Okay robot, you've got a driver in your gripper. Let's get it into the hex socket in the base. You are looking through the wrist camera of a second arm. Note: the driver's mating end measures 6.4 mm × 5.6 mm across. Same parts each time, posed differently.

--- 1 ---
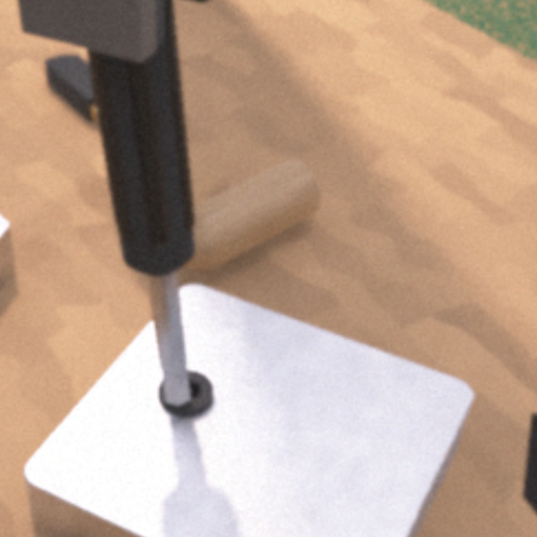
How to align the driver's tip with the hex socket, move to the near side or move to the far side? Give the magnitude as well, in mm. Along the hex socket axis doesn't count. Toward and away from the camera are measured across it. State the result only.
4.0 mm to the far side
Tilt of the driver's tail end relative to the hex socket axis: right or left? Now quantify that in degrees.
6° left
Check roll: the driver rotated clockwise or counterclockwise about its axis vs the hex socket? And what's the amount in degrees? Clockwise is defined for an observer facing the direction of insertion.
3° counterclockwise
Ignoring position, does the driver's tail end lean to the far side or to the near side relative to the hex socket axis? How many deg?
3° to the far side
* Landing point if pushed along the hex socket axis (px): (177, 402)

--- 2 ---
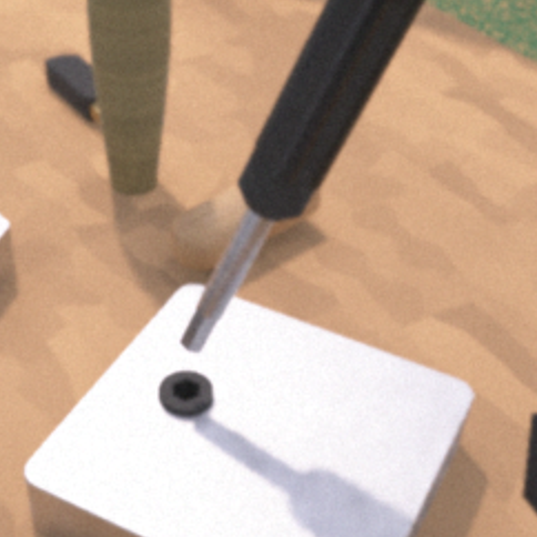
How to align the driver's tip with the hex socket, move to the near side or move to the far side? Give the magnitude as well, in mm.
1.5 mm to the near side
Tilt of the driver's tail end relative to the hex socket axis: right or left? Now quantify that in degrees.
23° right
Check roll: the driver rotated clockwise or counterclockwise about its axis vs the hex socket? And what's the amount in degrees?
21° clockwise
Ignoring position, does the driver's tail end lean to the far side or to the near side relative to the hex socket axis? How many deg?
9° to the far side
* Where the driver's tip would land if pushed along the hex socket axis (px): (189, 384)

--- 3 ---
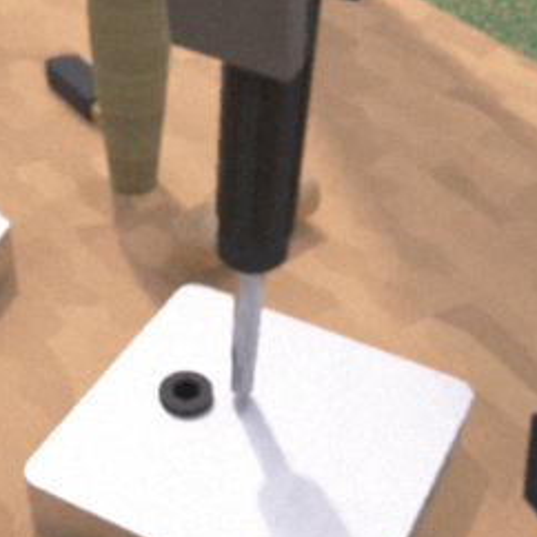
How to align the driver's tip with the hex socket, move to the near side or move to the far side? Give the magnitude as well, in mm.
1.3 mm to the near side
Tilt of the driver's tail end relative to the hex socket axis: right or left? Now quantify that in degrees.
0°
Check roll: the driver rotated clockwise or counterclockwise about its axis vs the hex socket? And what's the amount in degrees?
3° clockwise
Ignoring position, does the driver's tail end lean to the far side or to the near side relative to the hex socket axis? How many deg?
0°
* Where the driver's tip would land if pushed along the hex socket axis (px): (241, 388)

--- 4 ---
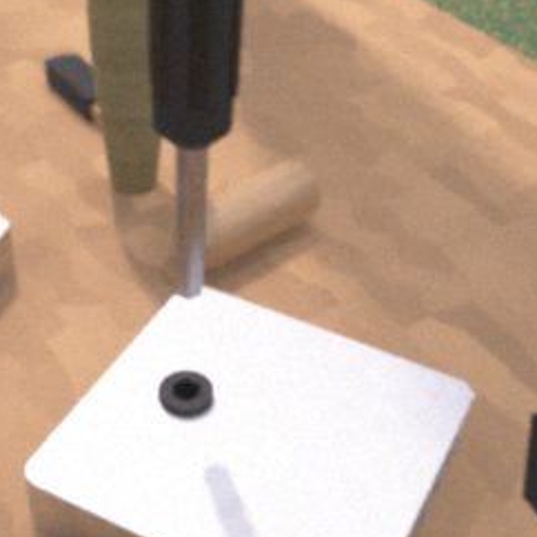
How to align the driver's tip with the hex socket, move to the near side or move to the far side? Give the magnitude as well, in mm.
0.0 mm
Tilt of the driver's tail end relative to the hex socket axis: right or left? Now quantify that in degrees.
0°
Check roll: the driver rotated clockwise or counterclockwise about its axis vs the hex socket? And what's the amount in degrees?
0°
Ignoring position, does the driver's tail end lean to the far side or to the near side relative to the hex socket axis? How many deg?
0°
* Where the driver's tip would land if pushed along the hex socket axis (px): (186, 389)

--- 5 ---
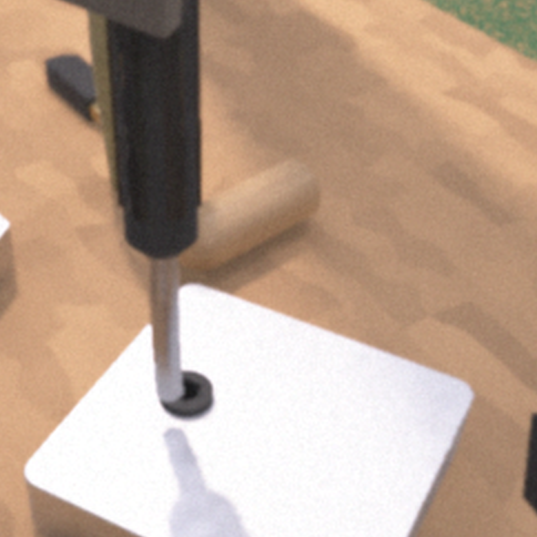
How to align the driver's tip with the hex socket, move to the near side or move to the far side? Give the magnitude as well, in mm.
6.9 mm to the far side
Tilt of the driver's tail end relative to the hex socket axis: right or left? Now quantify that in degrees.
2° left
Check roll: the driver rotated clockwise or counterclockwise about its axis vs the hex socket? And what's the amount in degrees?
19° counterclockwise
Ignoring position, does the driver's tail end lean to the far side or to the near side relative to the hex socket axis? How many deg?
8° to the far side
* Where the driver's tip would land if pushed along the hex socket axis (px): (168, 411)

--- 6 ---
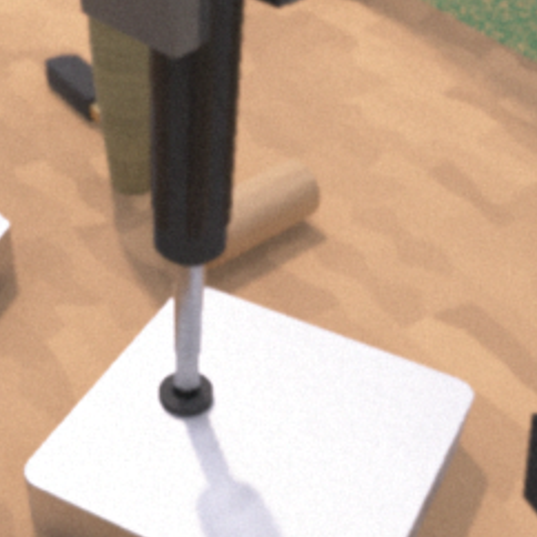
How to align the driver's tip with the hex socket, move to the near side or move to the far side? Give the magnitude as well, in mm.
0.2 mm to the near side
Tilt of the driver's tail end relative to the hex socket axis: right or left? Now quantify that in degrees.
0°
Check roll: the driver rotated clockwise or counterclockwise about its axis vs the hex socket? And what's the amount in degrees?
0°
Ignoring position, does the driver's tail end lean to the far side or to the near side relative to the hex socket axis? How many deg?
0°
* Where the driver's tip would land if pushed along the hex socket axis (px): (186, 388)

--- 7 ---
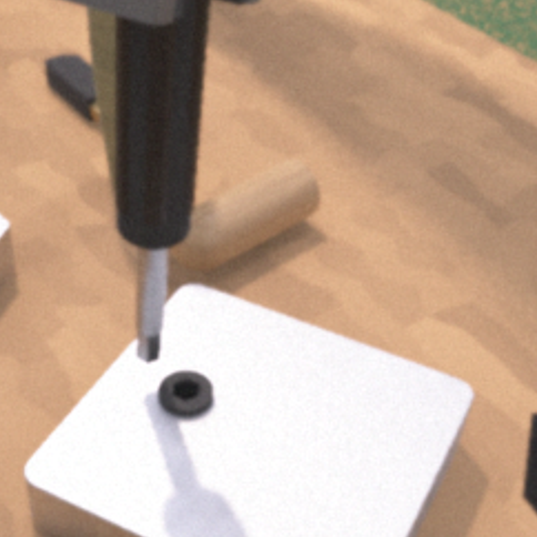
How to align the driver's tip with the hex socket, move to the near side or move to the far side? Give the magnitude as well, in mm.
5.2 mm to the near side
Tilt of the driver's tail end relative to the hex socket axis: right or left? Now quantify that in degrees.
2° right
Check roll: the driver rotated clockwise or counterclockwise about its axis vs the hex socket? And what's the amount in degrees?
7° clockwise
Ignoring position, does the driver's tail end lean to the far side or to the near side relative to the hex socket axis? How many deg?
6° to the near side
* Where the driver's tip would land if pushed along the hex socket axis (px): (148, 373)

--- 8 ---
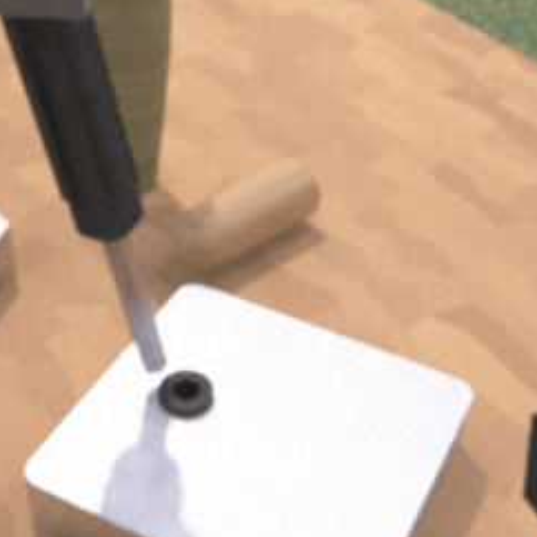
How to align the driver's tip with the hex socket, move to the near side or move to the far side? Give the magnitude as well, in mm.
3.9 mm to the near side
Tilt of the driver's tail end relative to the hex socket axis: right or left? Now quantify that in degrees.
14° left
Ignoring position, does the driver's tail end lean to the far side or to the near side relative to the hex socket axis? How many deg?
7° to the far side
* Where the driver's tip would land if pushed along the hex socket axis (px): (155, 377)
